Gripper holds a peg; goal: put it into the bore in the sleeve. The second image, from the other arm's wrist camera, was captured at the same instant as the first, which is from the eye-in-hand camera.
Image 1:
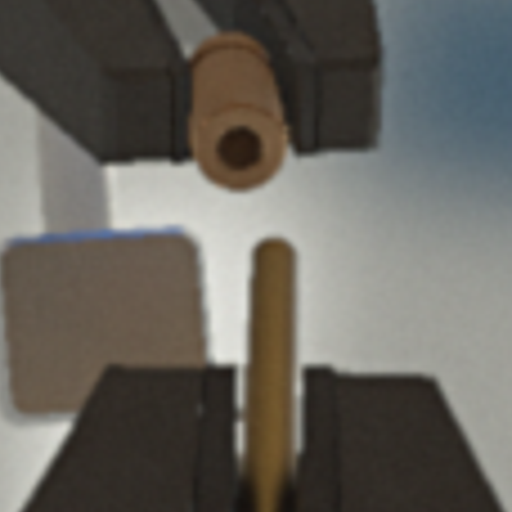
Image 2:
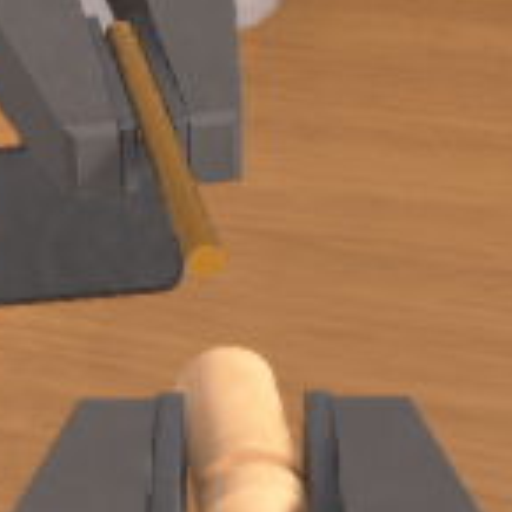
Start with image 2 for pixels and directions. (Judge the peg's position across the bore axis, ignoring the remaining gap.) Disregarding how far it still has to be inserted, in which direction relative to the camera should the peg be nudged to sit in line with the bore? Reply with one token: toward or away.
toward

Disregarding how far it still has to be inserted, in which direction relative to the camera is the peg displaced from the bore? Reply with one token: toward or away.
away

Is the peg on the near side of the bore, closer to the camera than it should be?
No

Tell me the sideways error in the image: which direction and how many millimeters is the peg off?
Right, 1.2 mm

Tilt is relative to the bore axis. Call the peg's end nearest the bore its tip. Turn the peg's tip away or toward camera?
toward

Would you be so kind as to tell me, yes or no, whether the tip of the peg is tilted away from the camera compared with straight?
Yes

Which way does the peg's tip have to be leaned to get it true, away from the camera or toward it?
Toward

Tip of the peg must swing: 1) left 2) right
1

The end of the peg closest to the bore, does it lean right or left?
It leans right.

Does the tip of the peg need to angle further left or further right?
Further left
